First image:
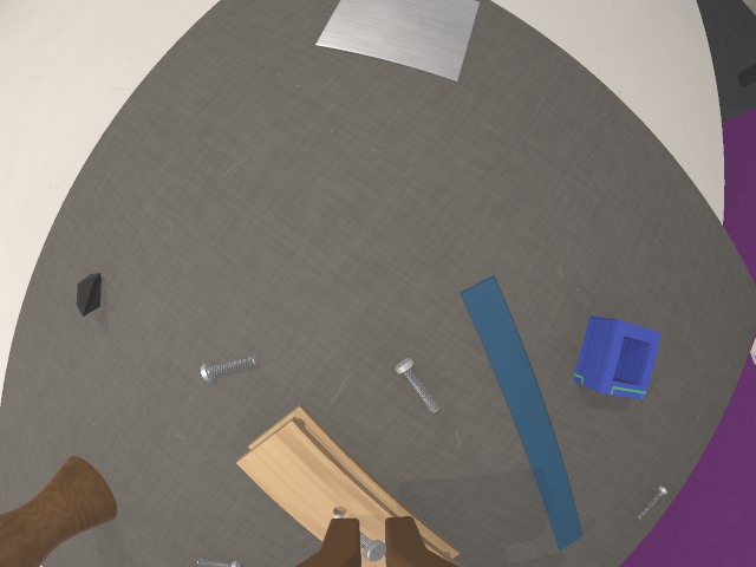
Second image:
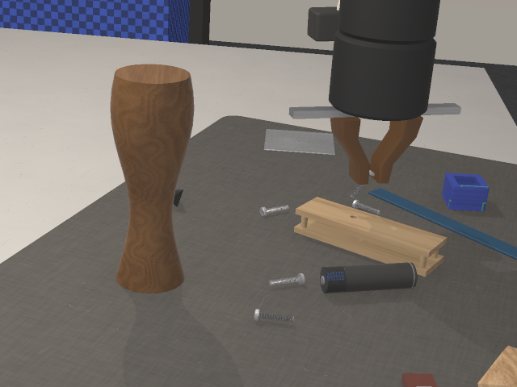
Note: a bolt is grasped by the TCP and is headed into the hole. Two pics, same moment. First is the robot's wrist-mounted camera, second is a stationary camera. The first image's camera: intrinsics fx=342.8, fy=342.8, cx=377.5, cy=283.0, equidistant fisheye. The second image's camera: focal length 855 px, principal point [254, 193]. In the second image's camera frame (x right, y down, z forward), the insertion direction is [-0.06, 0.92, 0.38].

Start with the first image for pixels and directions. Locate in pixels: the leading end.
[336, 518]
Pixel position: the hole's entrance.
[340, 512]
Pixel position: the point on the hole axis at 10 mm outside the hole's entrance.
[338, 527]
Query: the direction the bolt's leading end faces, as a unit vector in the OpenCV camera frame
[-0.59, 0.07, 0.81]
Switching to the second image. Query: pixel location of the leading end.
[352, 197]
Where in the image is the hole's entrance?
[354, 216]
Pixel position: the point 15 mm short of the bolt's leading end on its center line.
[363, 181]
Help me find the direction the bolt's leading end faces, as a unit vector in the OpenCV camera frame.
[-0.58, 0.81, 0.12]
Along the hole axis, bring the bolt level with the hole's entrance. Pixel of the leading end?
[350, 212]
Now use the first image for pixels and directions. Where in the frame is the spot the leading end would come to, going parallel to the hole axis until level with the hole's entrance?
[339, 498]
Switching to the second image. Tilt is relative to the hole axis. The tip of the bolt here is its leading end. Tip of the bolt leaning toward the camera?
Yes
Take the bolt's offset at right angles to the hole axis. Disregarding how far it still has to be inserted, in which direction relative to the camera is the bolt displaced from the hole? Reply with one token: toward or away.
away
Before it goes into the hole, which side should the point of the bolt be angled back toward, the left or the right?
It should be angled back toward the right.
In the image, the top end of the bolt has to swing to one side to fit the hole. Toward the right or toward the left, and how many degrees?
Toward the left, 29°
